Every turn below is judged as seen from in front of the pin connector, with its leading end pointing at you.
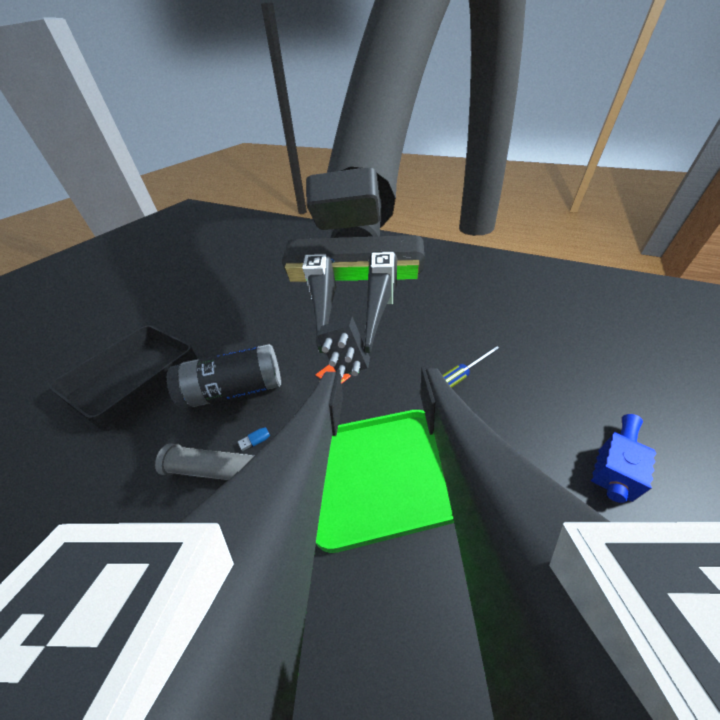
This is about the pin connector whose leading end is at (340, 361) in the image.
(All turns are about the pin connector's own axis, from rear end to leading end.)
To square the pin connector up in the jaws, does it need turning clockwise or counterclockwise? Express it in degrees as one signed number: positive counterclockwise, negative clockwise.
-18.4
